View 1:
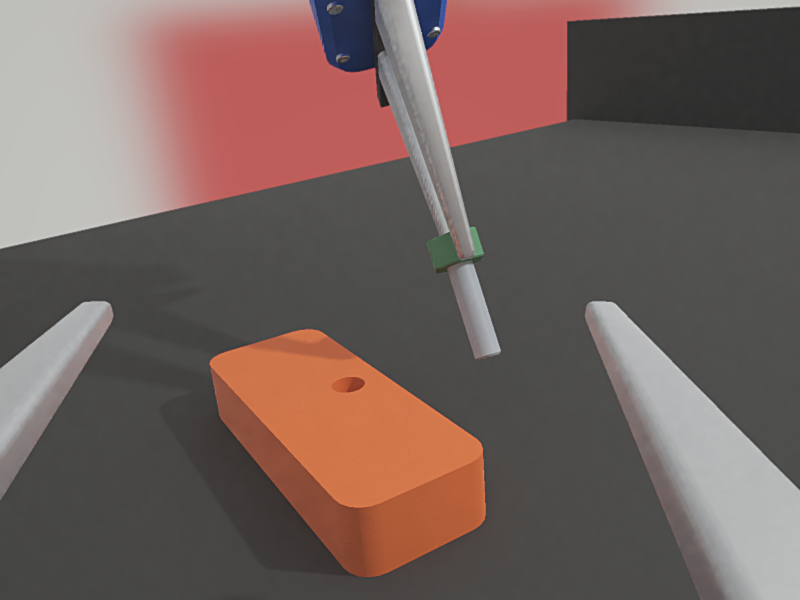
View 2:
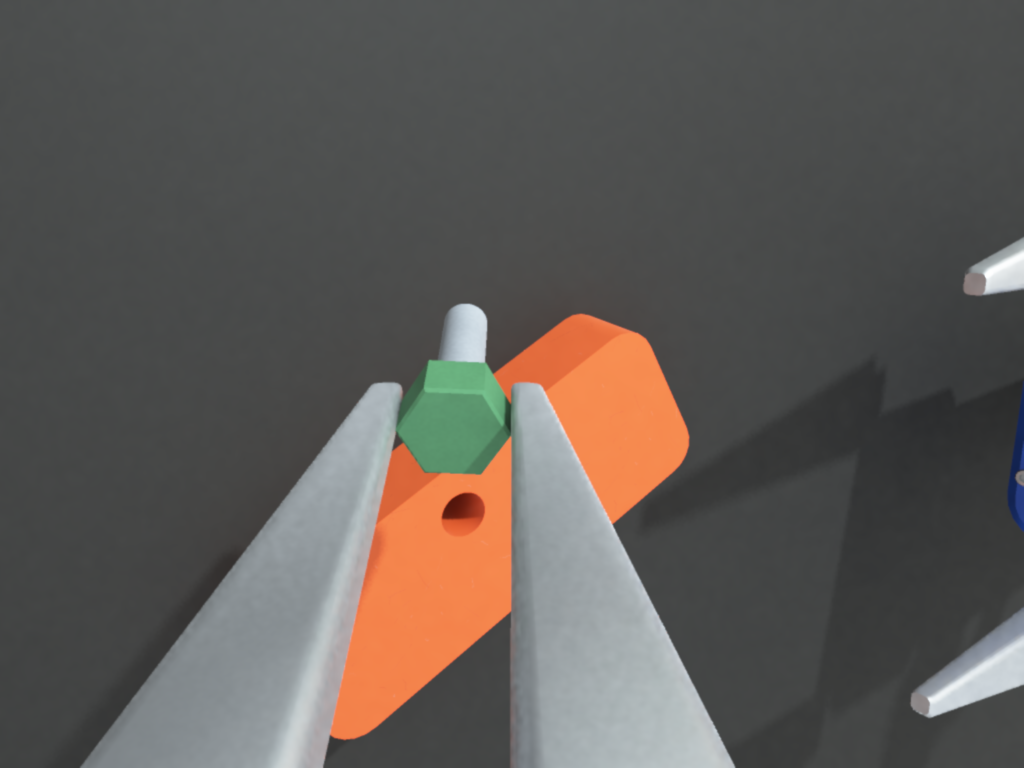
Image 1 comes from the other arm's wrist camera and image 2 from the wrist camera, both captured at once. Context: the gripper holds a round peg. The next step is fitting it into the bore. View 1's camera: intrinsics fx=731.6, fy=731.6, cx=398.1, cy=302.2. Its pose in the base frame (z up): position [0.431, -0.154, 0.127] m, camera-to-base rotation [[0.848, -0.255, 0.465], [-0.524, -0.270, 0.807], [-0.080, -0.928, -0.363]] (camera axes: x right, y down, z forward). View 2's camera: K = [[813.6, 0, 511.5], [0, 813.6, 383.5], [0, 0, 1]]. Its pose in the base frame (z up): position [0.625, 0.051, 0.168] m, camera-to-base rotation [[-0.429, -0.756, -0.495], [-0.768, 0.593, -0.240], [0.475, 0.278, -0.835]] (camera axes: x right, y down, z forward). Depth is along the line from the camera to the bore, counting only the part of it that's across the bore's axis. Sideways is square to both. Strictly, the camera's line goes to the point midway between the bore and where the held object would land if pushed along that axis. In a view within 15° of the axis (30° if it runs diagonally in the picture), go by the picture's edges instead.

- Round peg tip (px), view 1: (488, 357)
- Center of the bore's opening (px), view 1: (348, 384)
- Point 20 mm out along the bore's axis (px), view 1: (341, 326)
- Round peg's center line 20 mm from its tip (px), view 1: (469, 297)
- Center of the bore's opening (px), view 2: (463, 514)
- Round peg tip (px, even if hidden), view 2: (466, 321)
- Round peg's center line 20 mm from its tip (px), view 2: (460, 370)
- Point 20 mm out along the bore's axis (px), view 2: (506, 555)
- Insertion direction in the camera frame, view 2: [-0.48, -0.28, 0.83]
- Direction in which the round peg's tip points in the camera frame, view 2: [0.00, -0.50, 0.87]
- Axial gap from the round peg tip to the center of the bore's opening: 5 mm
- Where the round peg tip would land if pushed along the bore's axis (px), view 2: (456, 316)
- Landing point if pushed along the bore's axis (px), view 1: (489, 370)
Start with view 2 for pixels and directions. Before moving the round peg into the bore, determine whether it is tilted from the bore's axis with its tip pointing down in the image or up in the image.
Up
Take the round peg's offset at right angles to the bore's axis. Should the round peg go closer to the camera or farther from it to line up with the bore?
Farther
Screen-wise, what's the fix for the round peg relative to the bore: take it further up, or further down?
Take it further down on the screen.
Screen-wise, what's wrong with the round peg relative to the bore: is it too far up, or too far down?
It's too far up on the screen.
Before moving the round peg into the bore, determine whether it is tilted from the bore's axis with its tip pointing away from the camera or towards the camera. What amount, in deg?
14 deg away
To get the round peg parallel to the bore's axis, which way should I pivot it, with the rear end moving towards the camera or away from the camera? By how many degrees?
14 deg away
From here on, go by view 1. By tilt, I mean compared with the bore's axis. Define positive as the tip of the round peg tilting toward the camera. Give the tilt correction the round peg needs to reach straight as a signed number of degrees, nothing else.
-28
